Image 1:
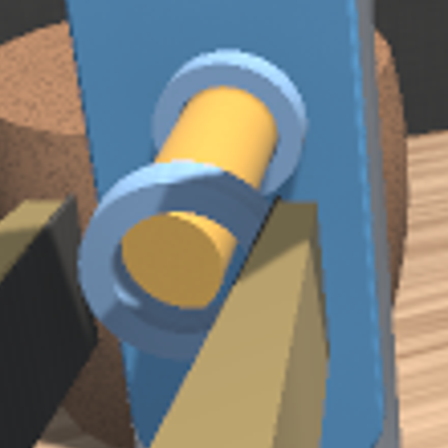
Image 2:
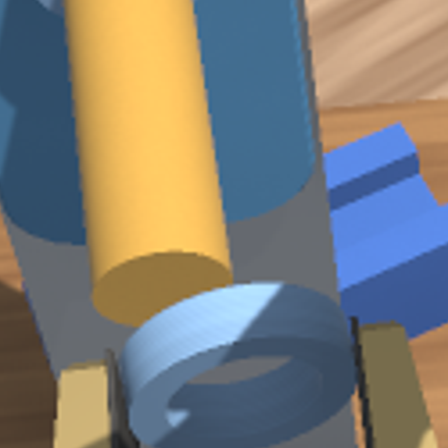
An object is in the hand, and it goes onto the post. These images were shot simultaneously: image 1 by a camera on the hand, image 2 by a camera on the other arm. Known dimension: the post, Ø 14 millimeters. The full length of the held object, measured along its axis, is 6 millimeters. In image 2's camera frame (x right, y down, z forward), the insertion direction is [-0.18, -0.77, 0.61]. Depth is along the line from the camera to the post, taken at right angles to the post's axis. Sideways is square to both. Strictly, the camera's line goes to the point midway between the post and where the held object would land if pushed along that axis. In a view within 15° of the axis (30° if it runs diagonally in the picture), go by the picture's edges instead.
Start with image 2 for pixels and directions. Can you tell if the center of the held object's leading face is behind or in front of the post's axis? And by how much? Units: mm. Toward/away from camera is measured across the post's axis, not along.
In front, 8.3 mm

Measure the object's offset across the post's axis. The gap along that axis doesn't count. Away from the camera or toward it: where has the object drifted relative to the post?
Toward it

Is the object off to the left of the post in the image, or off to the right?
It's off to the right.

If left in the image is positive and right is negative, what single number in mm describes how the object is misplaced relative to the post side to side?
-6.0 mm

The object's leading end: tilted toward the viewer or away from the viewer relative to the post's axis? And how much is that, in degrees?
Toward, 1°

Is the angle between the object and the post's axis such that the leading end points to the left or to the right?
Left

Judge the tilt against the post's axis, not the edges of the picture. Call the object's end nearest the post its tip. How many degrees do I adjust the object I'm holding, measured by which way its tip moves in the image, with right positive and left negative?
3°

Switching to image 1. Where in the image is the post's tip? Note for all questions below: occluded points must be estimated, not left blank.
[164, 266]

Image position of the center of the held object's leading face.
[189, 249]

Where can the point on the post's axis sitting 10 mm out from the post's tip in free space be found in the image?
[145, 305]

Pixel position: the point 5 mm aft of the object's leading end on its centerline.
[182, 270]

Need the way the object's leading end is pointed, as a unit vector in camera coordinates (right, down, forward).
[-0.08, -0.47, 0.88]

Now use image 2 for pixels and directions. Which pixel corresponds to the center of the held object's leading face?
[233, 344]

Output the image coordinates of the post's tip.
[162, 290]

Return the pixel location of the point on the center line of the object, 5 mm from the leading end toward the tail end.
[243, 390]

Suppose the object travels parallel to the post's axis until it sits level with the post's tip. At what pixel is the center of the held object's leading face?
[218, 236]

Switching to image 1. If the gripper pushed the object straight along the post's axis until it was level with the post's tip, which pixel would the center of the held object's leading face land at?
[210, 204]
